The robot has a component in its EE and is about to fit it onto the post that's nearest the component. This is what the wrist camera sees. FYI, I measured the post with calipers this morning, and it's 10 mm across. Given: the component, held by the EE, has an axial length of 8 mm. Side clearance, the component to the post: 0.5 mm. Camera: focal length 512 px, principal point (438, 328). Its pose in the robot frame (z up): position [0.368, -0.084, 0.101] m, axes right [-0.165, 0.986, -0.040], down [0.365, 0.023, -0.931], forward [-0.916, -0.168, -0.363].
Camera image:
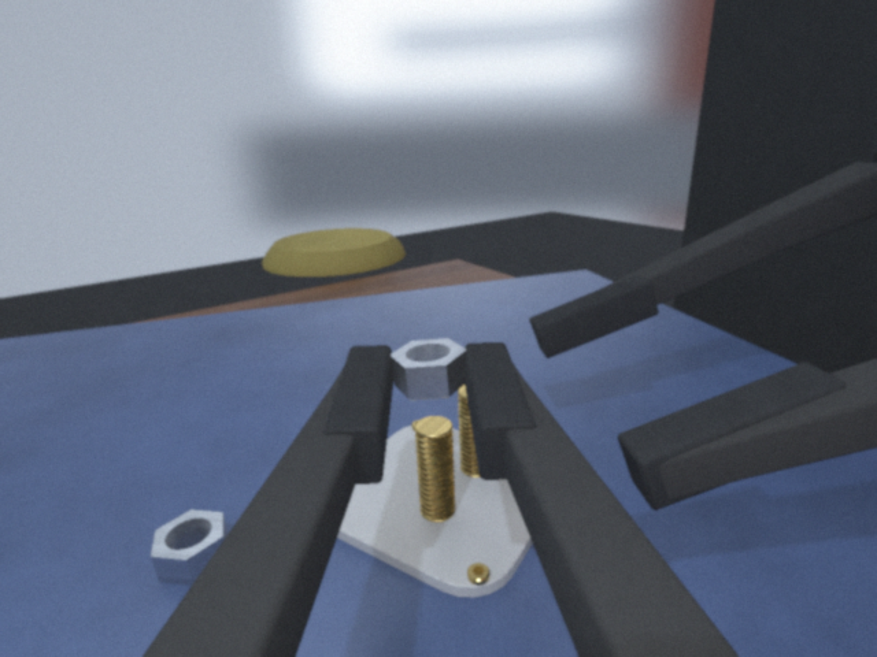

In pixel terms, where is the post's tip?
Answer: (433, 425)

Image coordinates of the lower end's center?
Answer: (431, 384)

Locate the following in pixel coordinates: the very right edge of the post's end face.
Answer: (452, 424)

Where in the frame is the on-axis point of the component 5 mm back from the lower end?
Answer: (429, 365)

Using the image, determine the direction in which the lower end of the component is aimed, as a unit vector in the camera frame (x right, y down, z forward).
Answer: [0.10, 0.93, 0.35]

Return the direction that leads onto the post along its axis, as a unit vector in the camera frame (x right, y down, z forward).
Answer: [0.04, 0.93, 0.36]

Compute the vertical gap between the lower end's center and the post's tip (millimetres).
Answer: 12 mm

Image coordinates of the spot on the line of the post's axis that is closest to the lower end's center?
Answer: (431, 383)

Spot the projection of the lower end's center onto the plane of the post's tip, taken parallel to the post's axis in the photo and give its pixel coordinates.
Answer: (433, 425)

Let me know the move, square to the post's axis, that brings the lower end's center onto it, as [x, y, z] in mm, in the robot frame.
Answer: [0.0, 0.0, 0.0]

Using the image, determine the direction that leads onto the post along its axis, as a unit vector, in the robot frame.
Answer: [0.00, 0.00, -1.00]

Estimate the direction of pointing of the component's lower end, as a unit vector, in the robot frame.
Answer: [0.00, 0.06, -1.00]

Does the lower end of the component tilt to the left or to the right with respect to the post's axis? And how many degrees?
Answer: right, 3°

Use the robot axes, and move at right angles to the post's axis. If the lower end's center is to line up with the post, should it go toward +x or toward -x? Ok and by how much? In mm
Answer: 0 mm

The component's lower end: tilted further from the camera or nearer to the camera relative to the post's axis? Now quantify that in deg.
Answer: nearer, 1°
